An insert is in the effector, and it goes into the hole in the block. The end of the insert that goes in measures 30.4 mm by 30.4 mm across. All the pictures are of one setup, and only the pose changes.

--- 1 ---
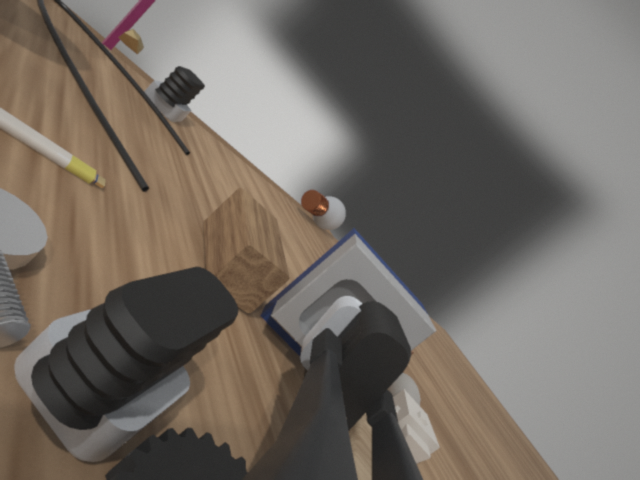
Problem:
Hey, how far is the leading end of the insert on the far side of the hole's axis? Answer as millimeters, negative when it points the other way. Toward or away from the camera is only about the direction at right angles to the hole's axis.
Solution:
-1.8
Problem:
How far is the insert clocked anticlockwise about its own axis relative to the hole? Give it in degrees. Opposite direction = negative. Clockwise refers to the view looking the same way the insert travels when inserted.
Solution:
+9
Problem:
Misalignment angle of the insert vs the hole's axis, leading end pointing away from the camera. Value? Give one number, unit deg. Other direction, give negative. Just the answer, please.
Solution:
+2
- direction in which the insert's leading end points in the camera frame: [0.02, -0.18, 0.98]

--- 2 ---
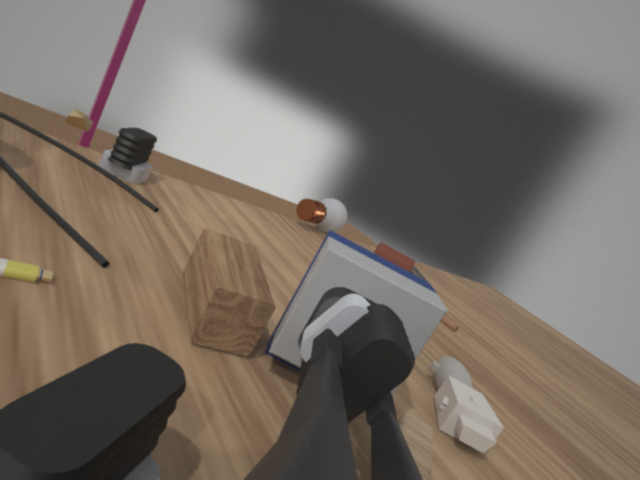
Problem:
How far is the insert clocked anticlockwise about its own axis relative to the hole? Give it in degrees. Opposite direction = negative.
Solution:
-20
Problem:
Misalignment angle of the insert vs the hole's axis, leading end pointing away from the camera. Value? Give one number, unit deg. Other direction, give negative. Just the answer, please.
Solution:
-1
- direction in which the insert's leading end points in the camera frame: [0.03, -0.23, 0.97]

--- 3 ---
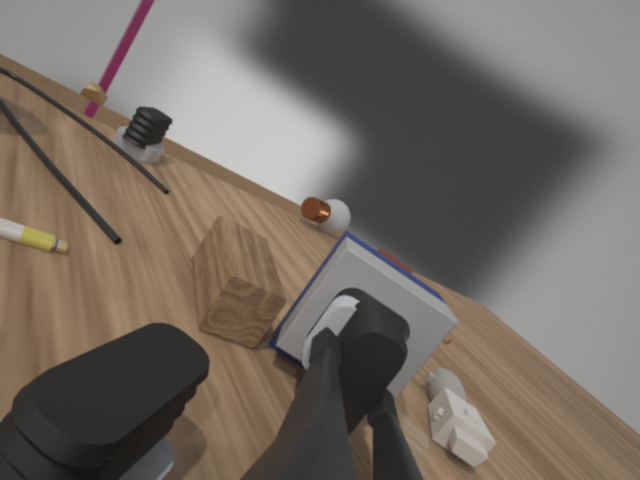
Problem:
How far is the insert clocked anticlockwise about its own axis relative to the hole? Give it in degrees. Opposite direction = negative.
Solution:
+1
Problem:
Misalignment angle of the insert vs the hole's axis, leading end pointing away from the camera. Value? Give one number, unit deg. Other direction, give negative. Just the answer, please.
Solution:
0
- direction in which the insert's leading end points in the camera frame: [0.04, -0.21, 0.98]

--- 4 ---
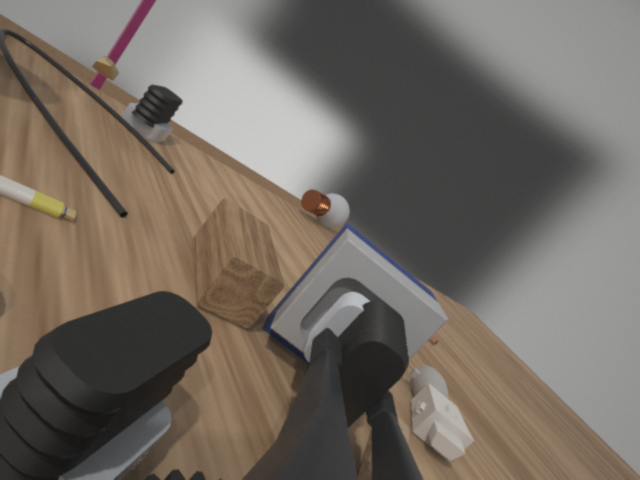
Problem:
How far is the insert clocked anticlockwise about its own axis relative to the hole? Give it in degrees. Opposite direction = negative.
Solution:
+1
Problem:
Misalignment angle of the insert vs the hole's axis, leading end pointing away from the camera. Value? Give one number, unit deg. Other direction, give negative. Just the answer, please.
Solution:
-4
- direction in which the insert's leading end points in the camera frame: [0.12, -0.30, 0.95]

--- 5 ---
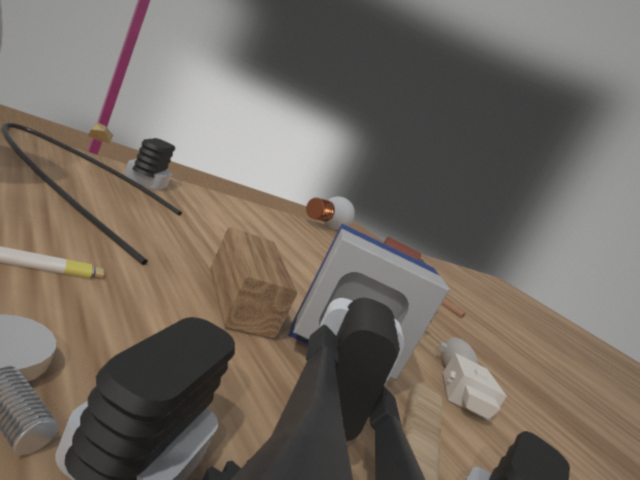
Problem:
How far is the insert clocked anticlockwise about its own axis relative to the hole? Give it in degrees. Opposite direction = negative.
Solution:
+4
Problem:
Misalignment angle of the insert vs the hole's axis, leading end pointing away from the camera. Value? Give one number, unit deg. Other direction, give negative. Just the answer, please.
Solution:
+2
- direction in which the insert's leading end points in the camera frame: [0.09, -0.20, 0.97]

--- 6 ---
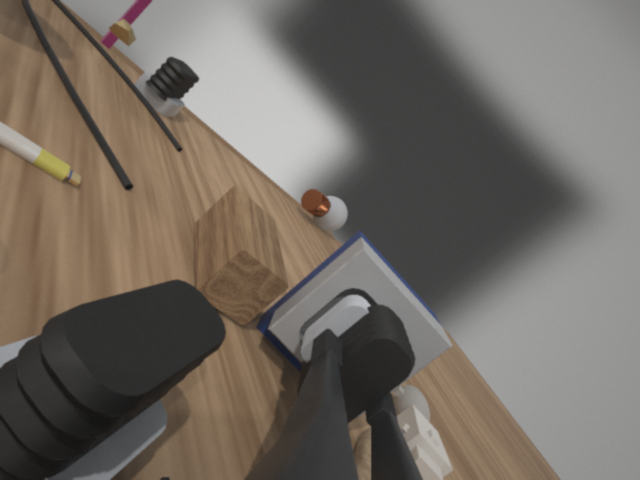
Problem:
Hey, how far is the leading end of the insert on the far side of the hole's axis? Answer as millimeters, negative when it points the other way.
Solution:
0.0
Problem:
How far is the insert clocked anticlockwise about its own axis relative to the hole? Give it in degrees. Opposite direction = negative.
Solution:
0
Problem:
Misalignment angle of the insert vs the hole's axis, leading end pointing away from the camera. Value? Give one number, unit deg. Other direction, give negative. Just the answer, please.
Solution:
0
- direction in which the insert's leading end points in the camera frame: [0.04, -0.21, 0.98]

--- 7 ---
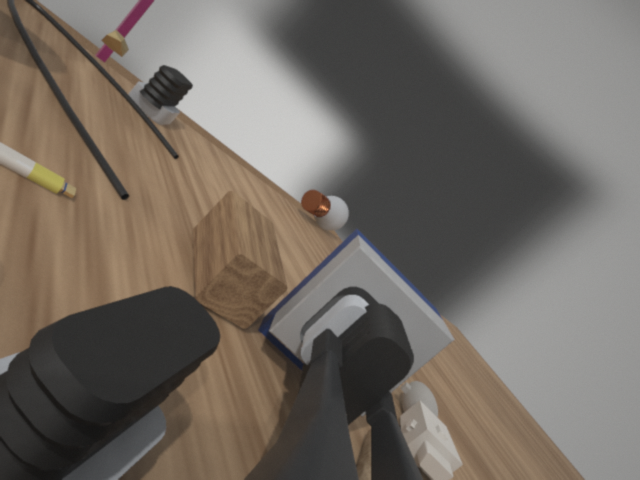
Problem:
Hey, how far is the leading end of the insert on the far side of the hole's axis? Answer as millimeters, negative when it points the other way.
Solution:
+0.6
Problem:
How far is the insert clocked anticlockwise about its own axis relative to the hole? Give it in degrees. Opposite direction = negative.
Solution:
0
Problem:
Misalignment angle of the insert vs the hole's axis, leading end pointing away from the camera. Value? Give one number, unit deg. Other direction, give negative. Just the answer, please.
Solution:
0
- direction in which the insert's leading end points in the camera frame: [0.04, -0.21, 0.98]

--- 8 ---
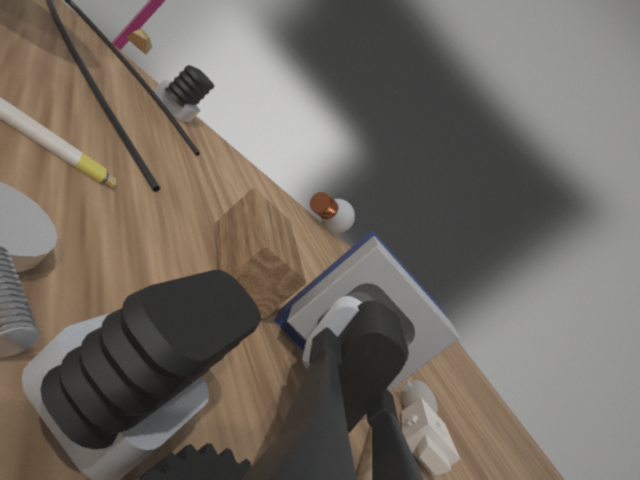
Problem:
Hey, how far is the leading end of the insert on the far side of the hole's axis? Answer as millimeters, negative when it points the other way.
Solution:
-1.5
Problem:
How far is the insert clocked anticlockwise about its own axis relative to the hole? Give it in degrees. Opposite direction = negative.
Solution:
+13
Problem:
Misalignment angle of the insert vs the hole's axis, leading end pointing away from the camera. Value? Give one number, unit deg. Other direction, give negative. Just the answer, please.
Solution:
+1
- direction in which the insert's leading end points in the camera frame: [0.06, -0.19, 0.98]
